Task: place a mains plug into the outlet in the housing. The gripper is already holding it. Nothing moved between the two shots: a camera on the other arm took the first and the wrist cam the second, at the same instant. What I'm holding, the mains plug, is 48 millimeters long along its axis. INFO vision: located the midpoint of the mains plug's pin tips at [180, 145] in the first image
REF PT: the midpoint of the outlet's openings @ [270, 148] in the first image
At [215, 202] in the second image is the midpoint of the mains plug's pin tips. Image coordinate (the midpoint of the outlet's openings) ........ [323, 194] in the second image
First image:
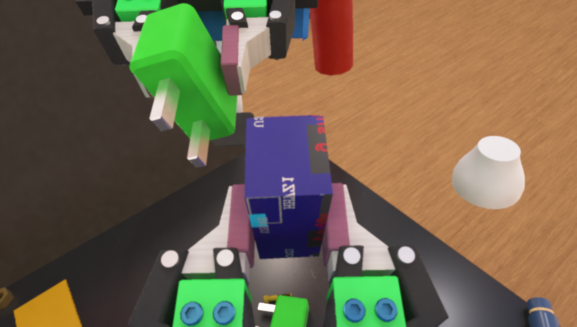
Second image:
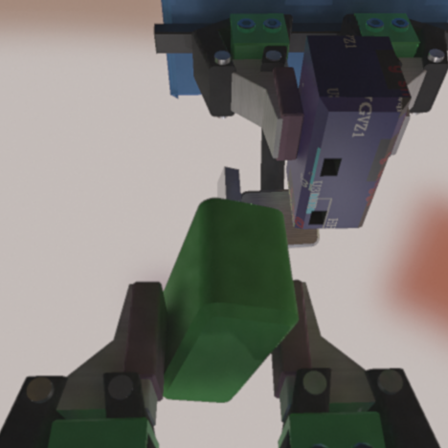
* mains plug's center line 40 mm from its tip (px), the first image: [194, 66]
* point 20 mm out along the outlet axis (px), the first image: [269, 102]
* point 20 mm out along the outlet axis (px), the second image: [334, 253]
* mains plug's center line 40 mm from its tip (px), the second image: [219, 334]
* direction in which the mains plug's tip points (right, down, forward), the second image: [-0.06, -0.77, 0.64]
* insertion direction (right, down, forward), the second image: [-0.05, -0.80, 0.60]
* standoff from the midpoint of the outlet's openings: 3 mm
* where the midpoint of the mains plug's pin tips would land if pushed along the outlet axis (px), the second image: [215, 195]
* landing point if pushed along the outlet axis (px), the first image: [179, 151]
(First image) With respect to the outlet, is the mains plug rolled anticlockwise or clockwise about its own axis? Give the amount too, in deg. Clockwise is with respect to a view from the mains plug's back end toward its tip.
clockwise, 17°
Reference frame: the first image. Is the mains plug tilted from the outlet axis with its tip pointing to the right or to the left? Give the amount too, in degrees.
left, 1°
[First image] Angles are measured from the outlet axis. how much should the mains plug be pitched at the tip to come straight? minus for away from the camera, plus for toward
-3°
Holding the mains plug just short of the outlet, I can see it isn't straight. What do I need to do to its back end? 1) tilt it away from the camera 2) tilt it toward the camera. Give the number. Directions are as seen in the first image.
2
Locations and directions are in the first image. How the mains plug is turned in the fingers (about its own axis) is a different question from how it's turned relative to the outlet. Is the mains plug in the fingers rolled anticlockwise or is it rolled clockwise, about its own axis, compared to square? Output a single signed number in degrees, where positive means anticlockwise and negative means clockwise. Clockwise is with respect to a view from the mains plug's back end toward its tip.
-17
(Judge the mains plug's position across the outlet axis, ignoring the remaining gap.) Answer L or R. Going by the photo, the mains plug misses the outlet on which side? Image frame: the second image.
L
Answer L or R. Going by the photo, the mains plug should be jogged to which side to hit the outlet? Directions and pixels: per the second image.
R
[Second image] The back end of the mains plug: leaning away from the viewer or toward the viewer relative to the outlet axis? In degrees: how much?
toward, 3°
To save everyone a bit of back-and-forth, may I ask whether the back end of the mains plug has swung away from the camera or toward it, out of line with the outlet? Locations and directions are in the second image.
Toward
